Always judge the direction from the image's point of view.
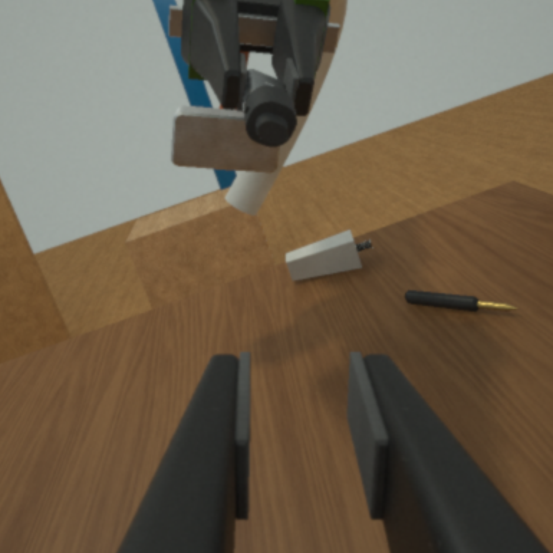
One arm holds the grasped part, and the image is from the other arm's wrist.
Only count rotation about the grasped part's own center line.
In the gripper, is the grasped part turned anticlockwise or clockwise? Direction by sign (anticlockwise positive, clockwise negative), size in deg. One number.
-17

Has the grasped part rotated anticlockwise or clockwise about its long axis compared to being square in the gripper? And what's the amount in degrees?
17 deg clockwise
